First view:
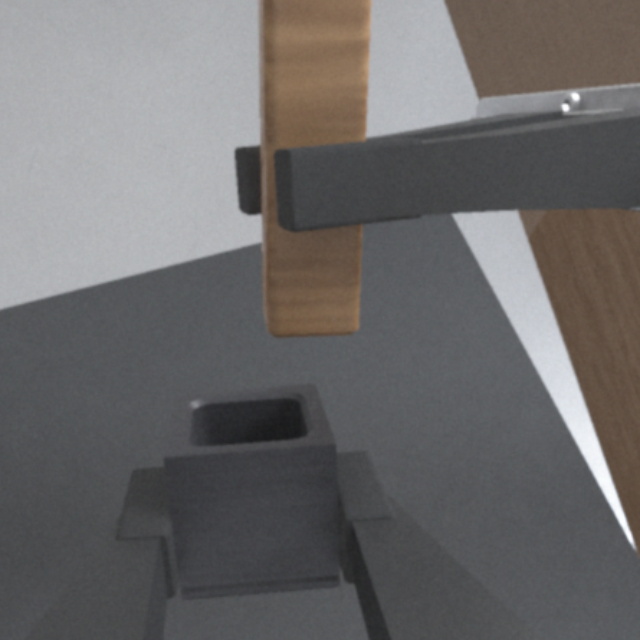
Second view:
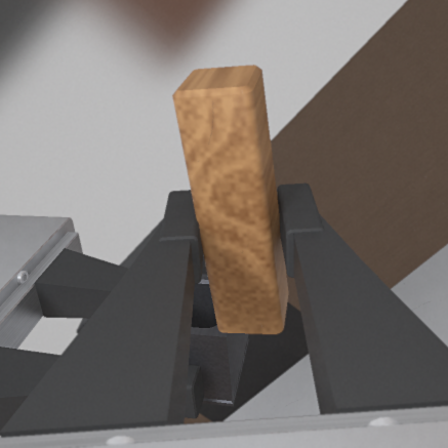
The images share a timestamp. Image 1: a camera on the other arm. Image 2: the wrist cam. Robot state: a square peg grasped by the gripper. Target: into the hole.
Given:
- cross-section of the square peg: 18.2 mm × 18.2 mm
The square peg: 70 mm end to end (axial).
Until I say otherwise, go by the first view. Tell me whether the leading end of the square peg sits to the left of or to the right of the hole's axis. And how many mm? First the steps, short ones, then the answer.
Leading end at [308, 323], hole at [247, 416]
Gap along the axis ≈ 10.0 mm
Pushed straight in, it lands at [310, 368]
Its miss has a component of 65.9 px right
Scale that way ≈ 5.08 px/mm
Offset = 65.9 / 5.08 = 13.0 mm
Answer: Right, 13.0 mm
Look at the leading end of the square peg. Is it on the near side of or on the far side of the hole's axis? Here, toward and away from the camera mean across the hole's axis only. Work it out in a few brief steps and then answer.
The first view: leading end at [308, 323], hole at [247, 416]
The second view: leading end at [254, 312], hole at [192, 301]
Let g be the gap along the axis, d the offset away from the first view's camera, and s the offset to the right in the first view
s ≈ 13.0 mm
In the first view it looks 18.3 mm out along the axis: 0.92 g + 0.39 d - 0.02 s = 18.3
In the second view it looks 16.8 mm across the axis (right is positive): 0.92 d - 0.4 s = 16.8
Solving: g = 10.0 mm, d = 23.9 mm
Answer: Far side
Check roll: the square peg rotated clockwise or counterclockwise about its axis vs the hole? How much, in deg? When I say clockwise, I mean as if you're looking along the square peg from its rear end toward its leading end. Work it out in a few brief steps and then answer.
Across its leading end, its midline runs from [270, 324] to [346, 322]
Matched to the hole, that would run from [270, 324] to [346, 322]
So it's rolled about 0°
Answer: 0°
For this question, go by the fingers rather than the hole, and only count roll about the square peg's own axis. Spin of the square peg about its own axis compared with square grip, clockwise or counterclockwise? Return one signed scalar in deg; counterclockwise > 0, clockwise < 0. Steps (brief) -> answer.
Across its leading end, its midline runs from [270, 324] to [346, 322]
Square in the fingers, that would run from [272, 327] to [344, 319]
So it's rolled about 12° clockwise
Answer: -12
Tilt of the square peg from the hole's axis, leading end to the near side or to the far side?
Far side
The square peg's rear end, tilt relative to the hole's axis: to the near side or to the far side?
Near side
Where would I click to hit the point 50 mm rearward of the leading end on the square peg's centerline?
[311, 60]
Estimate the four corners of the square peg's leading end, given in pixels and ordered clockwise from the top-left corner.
[268, 312], [340, 310], [353, 335], [273, 338]
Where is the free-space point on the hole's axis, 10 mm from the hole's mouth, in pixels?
[243, 365]
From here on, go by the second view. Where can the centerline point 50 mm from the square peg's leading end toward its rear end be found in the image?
[230, 154]
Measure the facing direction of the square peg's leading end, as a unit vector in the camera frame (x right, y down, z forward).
[0.12, 0.90, 0.41]
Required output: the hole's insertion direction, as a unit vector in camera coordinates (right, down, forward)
[0.06, 0.92, 0.38]
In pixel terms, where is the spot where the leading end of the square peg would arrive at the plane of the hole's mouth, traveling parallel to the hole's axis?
[256, 339]
